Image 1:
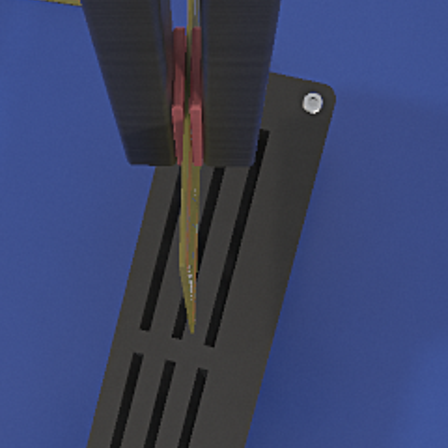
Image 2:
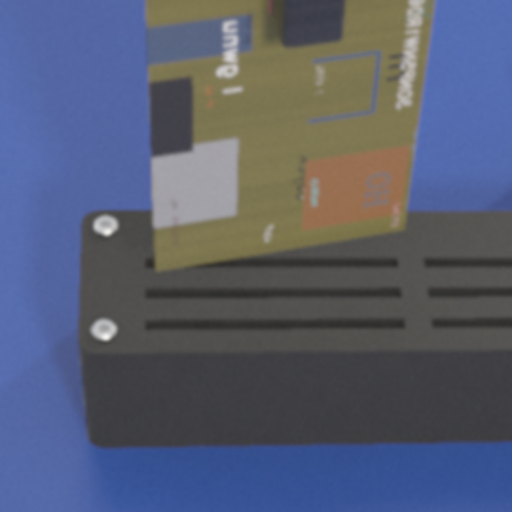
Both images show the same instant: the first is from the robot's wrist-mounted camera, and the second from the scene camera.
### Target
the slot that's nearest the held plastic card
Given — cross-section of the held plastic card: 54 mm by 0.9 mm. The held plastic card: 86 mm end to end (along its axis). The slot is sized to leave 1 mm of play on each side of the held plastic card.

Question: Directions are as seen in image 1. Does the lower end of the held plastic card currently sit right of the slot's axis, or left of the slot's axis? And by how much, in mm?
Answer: Left, 1.0 mm

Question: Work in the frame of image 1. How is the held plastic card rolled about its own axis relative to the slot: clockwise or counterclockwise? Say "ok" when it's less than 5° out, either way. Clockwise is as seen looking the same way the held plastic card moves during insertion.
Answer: Counterclockwise

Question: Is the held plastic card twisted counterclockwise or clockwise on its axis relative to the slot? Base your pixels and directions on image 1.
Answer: Counterclockwise

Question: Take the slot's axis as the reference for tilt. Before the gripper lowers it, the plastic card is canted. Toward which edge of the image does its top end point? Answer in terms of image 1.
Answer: Right

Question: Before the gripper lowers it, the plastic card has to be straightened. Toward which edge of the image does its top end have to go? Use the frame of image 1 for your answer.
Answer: Left
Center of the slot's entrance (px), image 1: (203, 231)
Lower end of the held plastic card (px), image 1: (196, 219)
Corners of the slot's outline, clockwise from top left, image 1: (226, 120), (236, 123), (181, 339), (171, 337)
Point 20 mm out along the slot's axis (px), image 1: (199, 211)
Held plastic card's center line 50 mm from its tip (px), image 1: (192, 153)
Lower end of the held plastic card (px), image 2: (281, 249)
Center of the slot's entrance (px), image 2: (274, 293)
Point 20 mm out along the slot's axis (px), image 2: (278, 231)
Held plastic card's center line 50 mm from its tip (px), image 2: (291, 64)
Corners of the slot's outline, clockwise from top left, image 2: (144, 288), (400, 287), (402, 297), (144, 298)
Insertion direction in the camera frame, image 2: [-0.09, 0.57, 0.82]
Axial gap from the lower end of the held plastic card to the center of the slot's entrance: 15.4 mm
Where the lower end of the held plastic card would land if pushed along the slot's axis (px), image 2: (278, 295)
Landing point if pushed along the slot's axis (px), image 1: (199, 234)

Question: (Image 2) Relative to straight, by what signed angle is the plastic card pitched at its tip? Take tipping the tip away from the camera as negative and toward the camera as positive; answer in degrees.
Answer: +2°

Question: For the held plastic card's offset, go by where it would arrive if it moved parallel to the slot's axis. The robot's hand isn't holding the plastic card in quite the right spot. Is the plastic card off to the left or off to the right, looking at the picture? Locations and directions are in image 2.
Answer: It's off to the right.
